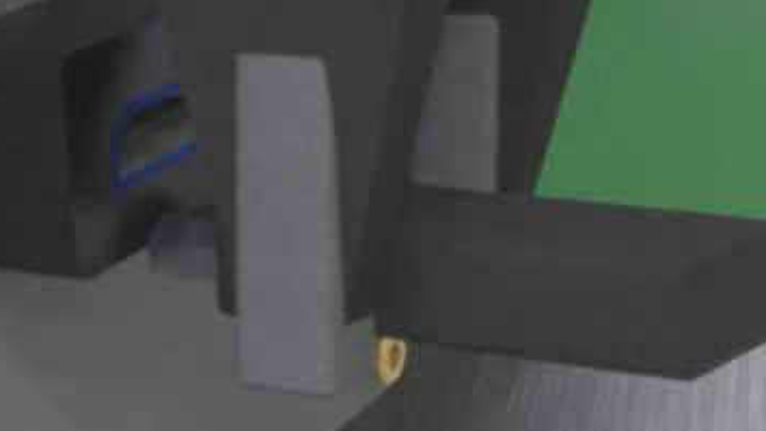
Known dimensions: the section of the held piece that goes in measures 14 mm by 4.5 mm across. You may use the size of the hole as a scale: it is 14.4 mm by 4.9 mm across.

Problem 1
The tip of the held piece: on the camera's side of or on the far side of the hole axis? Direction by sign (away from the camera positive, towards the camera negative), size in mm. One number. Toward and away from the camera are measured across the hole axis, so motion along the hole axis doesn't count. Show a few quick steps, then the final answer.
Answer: Tip at [197, 232], hole at [164, 127]
Gap along the axis ≈ 2.4 mm
Pushed straight in, it lands at [173, 229]
Its miss has a component of 19.2 px away from the camera
Scale that way ≈ 6.24 px/mm
Offset = 19.2 / 6.24 = 3.1 mm
=> +3.1
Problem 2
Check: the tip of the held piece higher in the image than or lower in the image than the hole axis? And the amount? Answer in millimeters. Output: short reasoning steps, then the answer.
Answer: Tip at [197, 232], hole at [164, 127]
Gap along the axis ≈ 2.4 mm
Pushed straight in, it lands at [173, 229]
Its miss has a component of 100.9 px down in the image
Scale that way ≈ 11.85 px/mm
Offset = 100.9 / 11.85 = 8.5 mm
=> Lower, 8.5 mm
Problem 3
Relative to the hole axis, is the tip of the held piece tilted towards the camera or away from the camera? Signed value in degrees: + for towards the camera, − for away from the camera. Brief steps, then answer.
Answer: If it were straight, the held piece would be seen about 59° from end-on
It's seen about 53° from end-on
Its tail end leans 59 - 53 = 6° towards the camera, so its tip points away from the camera
=> -6
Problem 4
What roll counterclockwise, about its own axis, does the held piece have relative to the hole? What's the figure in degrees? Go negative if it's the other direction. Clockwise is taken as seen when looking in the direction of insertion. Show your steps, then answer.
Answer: Across its tip, its midline runs from [197, 205] to [198, 258]
Matched to the hole, that would run from [195, 206] to [200, 257]
So it's rolled about 7° clockwise
=> -7
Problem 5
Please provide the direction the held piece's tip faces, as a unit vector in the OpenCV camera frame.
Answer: [-0.84, -0.06, 0.55]
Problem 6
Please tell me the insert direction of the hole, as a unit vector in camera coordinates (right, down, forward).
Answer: [-0.89, -0.06, 0.46]
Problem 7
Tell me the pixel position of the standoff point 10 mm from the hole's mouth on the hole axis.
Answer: [268, 136]
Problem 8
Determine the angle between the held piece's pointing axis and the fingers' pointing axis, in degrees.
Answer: 89°
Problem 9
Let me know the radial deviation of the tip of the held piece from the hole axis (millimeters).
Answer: 9.0 mm
